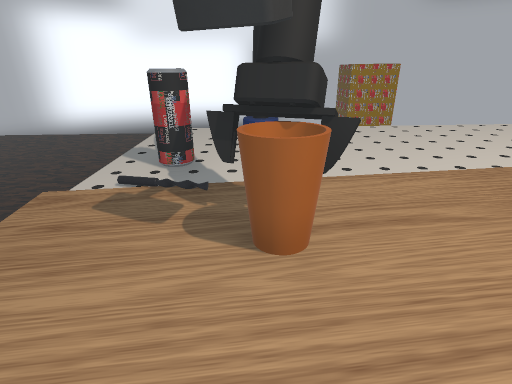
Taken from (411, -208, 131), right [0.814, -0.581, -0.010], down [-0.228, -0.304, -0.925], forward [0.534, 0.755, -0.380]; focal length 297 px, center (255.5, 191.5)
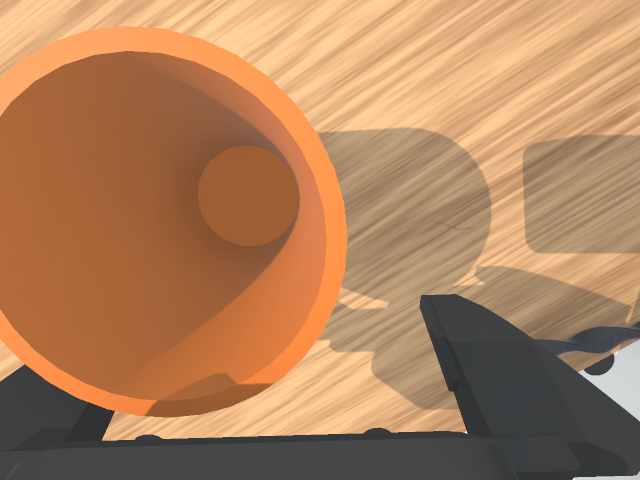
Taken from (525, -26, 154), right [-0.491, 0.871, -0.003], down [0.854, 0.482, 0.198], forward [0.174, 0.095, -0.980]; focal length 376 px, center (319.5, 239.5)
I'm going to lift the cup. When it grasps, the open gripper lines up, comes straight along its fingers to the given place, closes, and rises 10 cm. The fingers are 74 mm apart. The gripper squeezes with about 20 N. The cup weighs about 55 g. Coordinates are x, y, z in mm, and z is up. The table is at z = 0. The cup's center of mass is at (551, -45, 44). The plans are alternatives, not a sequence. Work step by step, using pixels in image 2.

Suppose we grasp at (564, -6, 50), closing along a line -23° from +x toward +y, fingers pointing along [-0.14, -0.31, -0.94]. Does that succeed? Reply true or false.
Open fingertips: (219, 385) and (418, 242)
Their height above the table: 50 mm
Way in: clear.
Between the pads: nothing. They close 11 mm to the side of it.
Answer: false

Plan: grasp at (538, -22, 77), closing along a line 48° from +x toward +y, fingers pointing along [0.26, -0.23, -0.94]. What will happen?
Open fingertips: (244, 46) and (362, 379)
Their height above the table: 77 mm
Way in: clear.
The fingers overlap it by 17 mm from their tips.
They meet a corner or a slope.
That's too steep for friction to hold.
Answer: It slips out as the fingers close.
